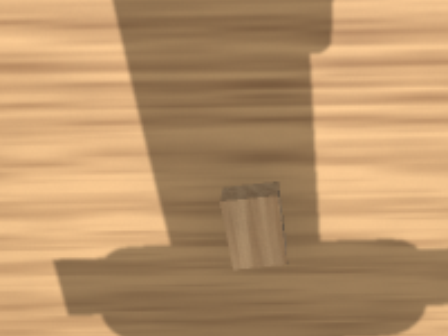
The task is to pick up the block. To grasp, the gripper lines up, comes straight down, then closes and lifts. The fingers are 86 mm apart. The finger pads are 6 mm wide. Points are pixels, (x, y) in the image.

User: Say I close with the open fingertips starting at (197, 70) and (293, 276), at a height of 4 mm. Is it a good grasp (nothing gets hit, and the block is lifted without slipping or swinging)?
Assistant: Yes
